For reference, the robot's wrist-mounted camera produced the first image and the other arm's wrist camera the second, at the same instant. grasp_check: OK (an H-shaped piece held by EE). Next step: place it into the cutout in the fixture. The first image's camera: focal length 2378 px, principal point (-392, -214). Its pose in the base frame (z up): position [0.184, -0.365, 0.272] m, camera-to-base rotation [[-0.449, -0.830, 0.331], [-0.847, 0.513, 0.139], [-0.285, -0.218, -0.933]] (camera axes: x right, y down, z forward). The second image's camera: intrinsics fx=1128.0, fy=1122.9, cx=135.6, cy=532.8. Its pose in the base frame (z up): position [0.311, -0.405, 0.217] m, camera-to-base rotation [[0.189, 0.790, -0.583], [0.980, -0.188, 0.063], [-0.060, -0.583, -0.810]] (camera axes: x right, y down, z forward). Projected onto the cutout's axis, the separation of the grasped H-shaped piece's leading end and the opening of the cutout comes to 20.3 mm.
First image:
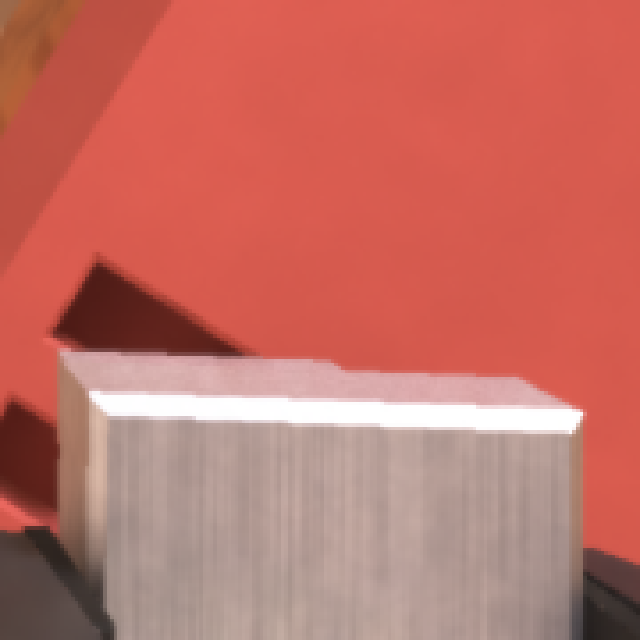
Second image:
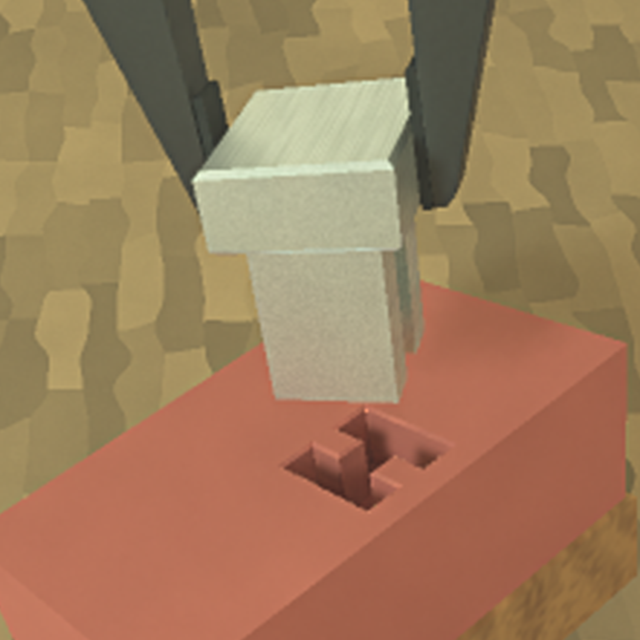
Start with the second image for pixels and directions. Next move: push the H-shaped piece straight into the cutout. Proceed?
No. Turn the H-shaped piece 31° clockwise, as seen from its back end. Then guide it straight in.
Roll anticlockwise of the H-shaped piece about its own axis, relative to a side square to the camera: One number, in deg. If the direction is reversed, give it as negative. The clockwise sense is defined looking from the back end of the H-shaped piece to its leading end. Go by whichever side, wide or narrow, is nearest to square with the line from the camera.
-19
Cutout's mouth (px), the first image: (139, 437)
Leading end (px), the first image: (191, 492)
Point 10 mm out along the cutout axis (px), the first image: (163, 463)
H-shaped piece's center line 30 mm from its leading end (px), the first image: (281, 593)
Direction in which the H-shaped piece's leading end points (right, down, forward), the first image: [0.05, 0.07, 1.00]
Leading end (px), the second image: (350, 364)
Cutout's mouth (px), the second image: (365, 455)
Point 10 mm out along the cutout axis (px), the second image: (358, 411)
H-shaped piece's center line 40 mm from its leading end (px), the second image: (319, 148)
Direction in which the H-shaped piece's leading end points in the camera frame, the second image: [0.24, 0.73, 0.64]
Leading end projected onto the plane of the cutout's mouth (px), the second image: (365, 455)
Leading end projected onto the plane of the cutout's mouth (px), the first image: (140, 436)
